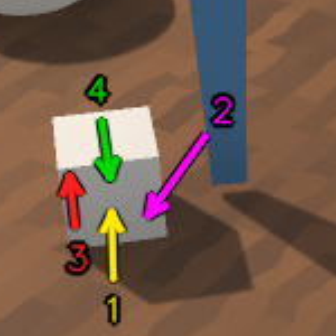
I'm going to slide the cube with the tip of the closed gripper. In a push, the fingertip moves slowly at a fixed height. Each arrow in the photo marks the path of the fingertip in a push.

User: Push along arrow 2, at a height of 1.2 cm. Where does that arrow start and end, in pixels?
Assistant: From [205, 136] to [148, 215]

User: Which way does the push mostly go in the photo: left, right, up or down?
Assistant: down

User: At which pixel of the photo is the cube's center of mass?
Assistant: [109, 176]

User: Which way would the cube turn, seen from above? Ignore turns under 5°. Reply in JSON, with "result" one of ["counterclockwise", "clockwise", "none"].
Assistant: {"result": "clockwise"}
